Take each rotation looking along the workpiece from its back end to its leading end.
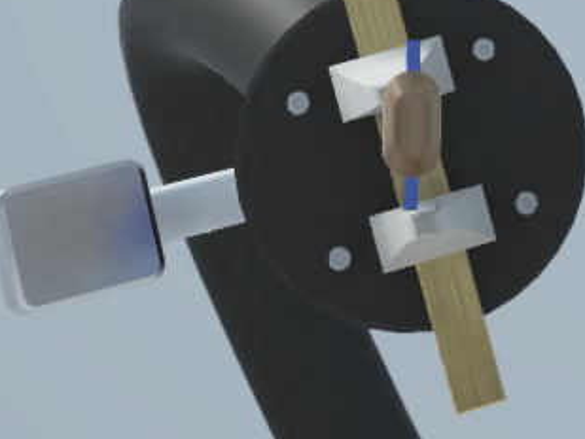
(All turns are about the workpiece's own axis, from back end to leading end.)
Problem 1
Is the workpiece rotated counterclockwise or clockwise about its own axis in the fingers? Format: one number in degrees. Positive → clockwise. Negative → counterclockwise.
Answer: -16
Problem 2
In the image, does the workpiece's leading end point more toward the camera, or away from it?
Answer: toward
